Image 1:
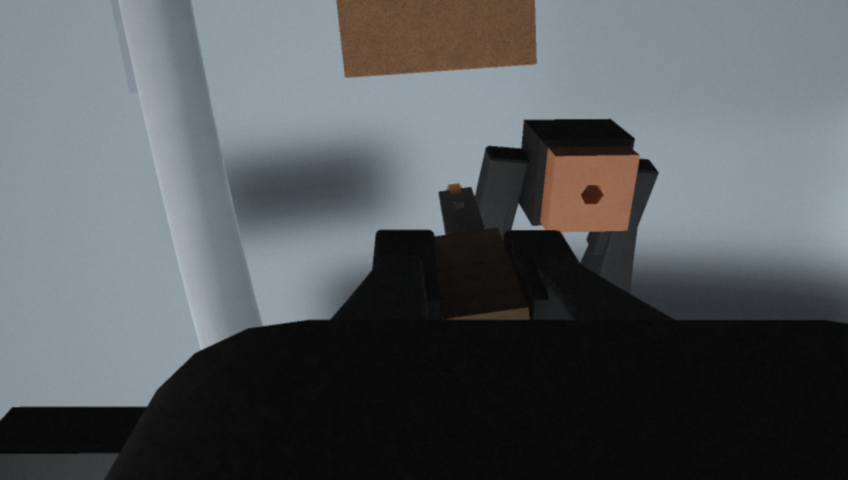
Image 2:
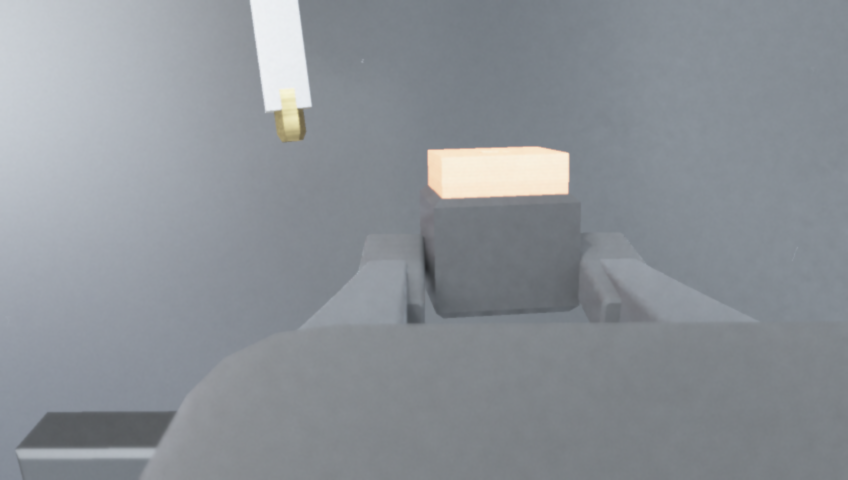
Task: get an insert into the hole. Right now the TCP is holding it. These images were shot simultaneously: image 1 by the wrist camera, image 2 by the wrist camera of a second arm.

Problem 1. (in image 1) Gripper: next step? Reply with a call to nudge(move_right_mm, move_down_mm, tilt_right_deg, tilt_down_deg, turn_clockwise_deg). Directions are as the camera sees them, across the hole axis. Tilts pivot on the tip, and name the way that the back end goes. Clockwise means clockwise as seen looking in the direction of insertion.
nudge(31.2, 3.2, 5, 5, 9)
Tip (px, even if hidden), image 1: (454,191)
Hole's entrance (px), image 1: (592,194)
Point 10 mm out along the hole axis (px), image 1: (608,212)
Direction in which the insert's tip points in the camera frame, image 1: [-0.03, -0.36, 0.93]
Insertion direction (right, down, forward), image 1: [-0.11, -0.44, 0.89]
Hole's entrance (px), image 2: (493,151)
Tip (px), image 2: (292,141)
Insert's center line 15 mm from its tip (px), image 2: (279,43)
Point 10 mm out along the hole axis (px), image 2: (492,86)
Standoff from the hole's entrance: 2.5 mm
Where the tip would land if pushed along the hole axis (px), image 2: (293,157)
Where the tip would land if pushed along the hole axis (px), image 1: (452,186)
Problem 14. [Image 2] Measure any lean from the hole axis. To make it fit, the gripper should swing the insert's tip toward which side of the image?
Left
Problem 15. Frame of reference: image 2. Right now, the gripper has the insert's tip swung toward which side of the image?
Right
